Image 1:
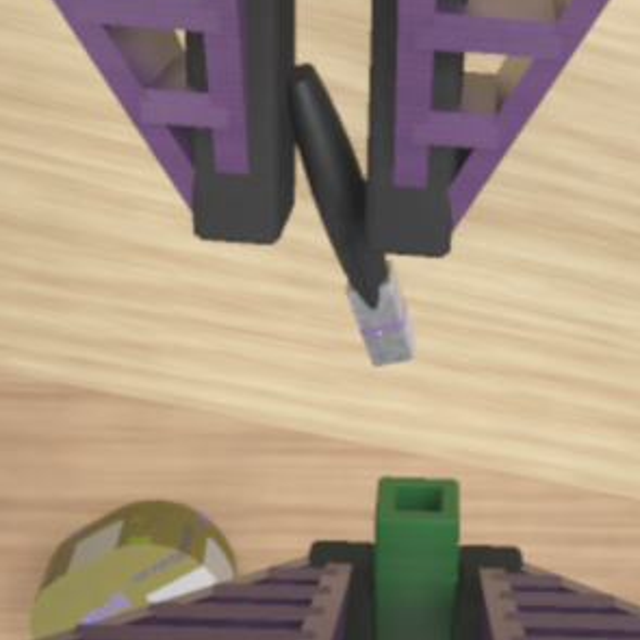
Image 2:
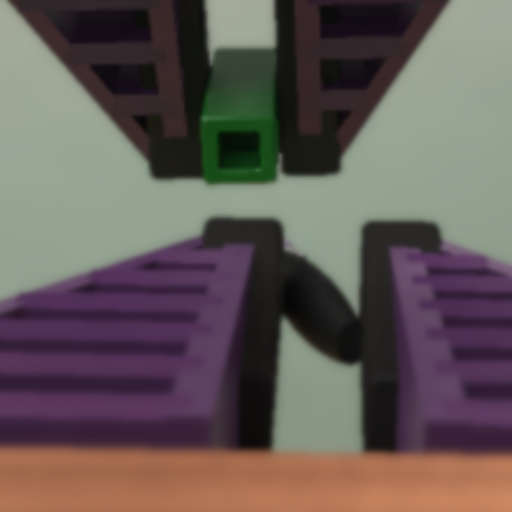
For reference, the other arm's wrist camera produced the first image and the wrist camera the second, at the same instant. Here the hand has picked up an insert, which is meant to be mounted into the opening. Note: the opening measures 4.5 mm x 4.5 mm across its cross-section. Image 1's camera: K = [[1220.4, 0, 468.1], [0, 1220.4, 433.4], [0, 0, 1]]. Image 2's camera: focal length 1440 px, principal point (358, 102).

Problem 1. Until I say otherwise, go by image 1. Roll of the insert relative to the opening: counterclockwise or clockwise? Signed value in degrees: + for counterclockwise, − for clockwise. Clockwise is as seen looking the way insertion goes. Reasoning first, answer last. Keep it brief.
Across its tip, its midline runs from (374, 355) to (416, 347)
Matched to the opening, that would run from (373, 355) to (416, 346)
So it's rolled about 2° clockwise
Answer: -2
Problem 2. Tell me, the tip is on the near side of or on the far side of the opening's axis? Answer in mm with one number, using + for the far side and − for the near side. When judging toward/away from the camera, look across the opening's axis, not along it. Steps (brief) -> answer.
Image 1: tip at (395, 351), opening at (418, 497)
Image 2: tip at (263, 254), opening at (239, 151)
Let g be the gap along the axis, d the offset away from image 1's camera, and s the offset to the right in image 1
s ≈ -2.6 mm
In image 1 it looks 14.0 mm out along the axis: 0.85 g + 0.53 d + 0.01 s = 14.0
In image 2 it looks 10.2 mm out along the axis: 0.38 g + 0.91 d + 0.14 s = 10.2
Solving: g = 12.5 mm, d = 6.4 mm
Answer: 6.4
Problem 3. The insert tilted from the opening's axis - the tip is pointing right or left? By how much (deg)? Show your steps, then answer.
Tip at (395, 351)
20 mm back along its center line: (331, 168)
If it were straight, that would be at (399, 146)
The difference has a component of 66.0 px left
At about 11.52 px/mm, that's 66.0 / 11.52 = 5.7 mm
Its tail end leans asin(5.7 / 20) = 17° that way, so its tip points right
Answer: 17 deg right
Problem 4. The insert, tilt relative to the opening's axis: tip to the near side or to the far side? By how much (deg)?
10 deg to the far side
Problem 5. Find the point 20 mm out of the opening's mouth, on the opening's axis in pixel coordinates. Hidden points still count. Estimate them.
(424, 307)
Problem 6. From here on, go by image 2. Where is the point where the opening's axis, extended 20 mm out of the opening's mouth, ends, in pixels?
(230, 231)
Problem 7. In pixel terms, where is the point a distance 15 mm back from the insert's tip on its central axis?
(304, 296)
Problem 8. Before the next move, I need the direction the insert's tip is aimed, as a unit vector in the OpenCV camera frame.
[-0.32, -0.16, 0.93]
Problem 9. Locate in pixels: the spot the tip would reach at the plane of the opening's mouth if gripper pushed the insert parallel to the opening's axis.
(266, 203)
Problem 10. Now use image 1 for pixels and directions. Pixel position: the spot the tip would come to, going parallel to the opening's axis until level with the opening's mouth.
(392, 463)
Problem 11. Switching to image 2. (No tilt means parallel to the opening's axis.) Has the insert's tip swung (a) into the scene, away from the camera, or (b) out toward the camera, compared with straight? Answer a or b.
a
